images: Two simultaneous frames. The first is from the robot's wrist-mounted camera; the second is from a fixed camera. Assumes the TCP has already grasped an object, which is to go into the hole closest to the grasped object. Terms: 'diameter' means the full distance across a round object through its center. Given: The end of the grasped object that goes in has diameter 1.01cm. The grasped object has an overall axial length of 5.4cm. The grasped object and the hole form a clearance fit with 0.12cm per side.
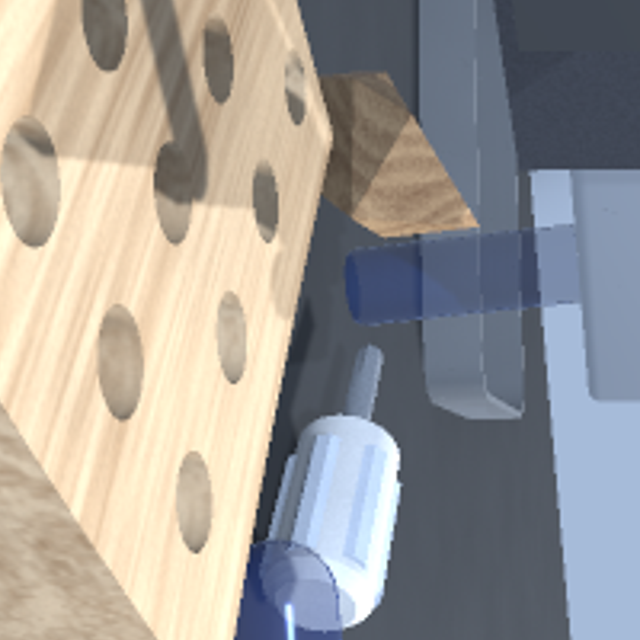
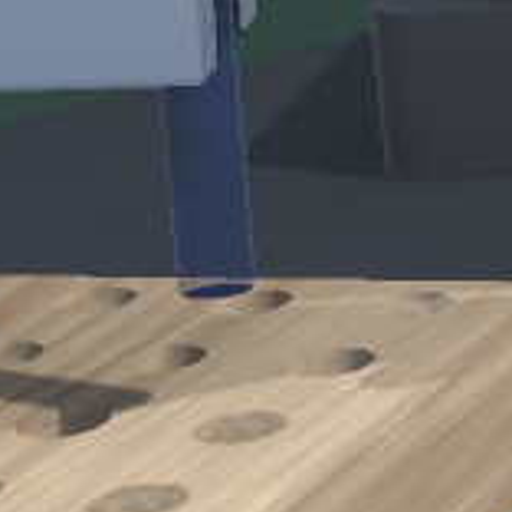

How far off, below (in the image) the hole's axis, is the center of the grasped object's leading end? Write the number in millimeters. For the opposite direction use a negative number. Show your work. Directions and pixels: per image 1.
Leading end at [352, 288], hole at [232, 337]
Gap along the axis ≈ 16.8 mm
Pushed straight in, it lands at [230, 294]
Its miss has a component of 42.3 px toward the top of the picture
Scale that way ≈ 7.52 px/mm
Offset = 42.3 / 7.52 = 5.6 mm
Answer: -5.6
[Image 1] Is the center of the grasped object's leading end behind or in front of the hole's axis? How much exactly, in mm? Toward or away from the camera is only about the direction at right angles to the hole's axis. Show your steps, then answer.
Image 1: leading end at [352, 288], hole at [232, 337]
Image 2: leading end at [217, 291], hole at [240, 427]
Let g be the gap along the axis, d the offset away from image 1's camera, and s the offset downward in image 1
s ≈ -5.6 mm
In image 1 it looks 16.0 mm out along the axis: 0.95 g + 0.33 d + 0.01 s = 16.0
In image 2 it looks -0.9 mm across the axis (right is positive): 0.98 d + 0.22 s = -0.9
Solving: g = 16.8 mm, d = 0.3 mm
Answer: behind, 0.3 mm
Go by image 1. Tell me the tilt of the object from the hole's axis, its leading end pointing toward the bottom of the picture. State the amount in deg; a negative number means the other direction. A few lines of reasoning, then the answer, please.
Leading end at [352, 288]
20 mm back along its center line: [504, 271]
If it were straight, that would be at [504, 279]
The difference has a component of 9.0 px toward the top of the picture
At about 7.79 px/mm, that's 9.0 / 7.79 = 1.2 mm
Its back end leans asin(1.2 / 20) = 3° that way, so its leading end points toward the bottom of the picture
Answer: 3
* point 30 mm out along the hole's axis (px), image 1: [453, 326]
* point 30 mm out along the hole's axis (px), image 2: [214, 202]
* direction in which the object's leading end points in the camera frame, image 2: [0.08, 0.99, 0.08]
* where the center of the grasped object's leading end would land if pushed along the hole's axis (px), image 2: [232, 415]
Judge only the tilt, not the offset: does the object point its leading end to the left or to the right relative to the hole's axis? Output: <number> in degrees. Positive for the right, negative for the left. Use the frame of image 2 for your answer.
-1
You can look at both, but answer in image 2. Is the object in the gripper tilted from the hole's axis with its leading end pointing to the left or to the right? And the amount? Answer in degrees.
left, 1 degree
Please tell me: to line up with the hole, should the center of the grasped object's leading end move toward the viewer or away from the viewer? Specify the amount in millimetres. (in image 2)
toward, 5.6 mm
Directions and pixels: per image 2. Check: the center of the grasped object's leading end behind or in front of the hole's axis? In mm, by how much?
behind, 5.6 mm
